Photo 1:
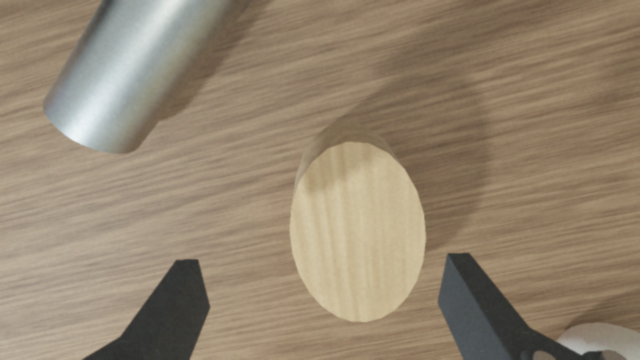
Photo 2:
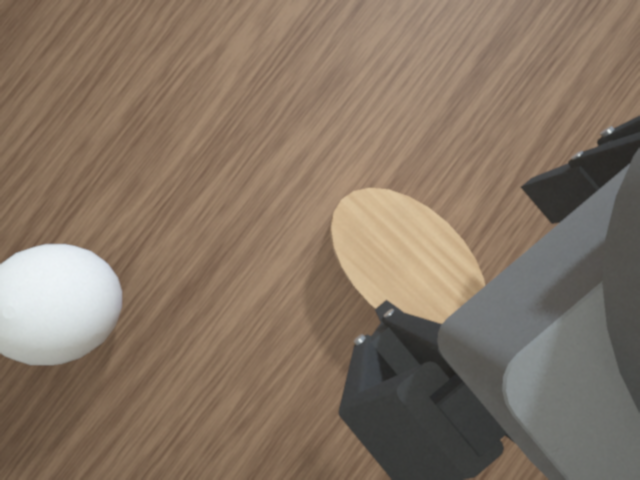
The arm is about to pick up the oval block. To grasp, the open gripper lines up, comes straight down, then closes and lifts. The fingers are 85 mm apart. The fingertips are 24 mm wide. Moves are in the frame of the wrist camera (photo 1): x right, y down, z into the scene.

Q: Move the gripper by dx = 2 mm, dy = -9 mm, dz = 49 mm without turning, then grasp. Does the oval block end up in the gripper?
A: No.

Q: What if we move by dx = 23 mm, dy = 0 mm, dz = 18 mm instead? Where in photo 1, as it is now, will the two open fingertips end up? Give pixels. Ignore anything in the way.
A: [275, 270] and [478, 265]

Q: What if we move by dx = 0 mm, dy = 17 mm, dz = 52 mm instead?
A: [242, 282] and [401, 278]

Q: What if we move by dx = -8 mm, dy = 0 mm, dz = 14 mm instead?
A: [198, 272] and [408, 268]

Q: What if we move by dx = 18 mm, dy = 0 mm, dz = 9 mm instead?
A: [259, 276] and [478, 271]

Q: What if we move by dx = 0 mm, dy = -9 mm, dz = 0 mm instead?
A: [204, 261] and [441, 255]

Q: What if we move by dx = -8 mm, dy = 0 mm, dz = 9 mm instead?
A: [191, 277] and [410, 271]

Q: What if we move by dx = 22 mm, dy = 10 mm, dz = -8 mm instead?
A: [261, 323] and [518, 317]
